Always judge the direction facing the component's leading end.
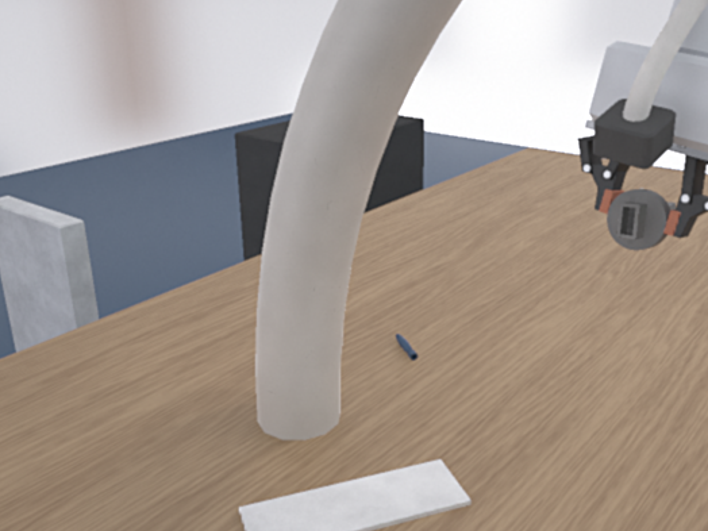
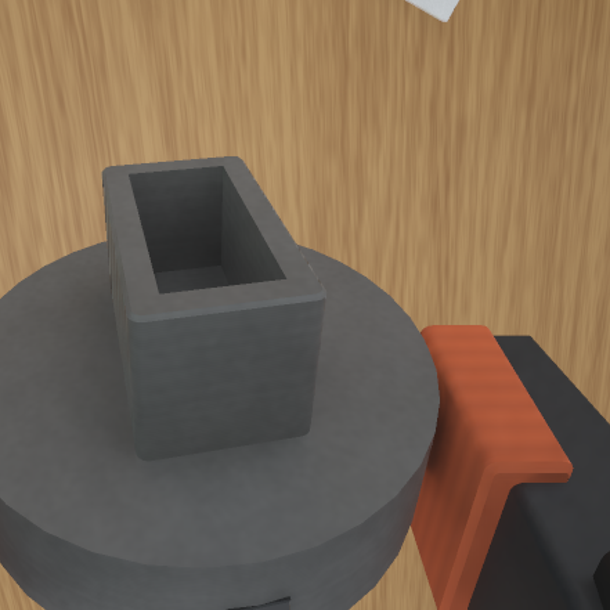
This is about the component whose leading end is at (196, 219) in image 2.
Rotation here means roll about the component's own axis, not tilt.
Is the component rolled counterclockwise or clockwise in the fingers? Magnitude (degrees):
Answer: 11 degrees counterclockwise
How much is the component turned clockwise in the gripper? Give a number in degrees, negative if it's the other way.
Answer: -11
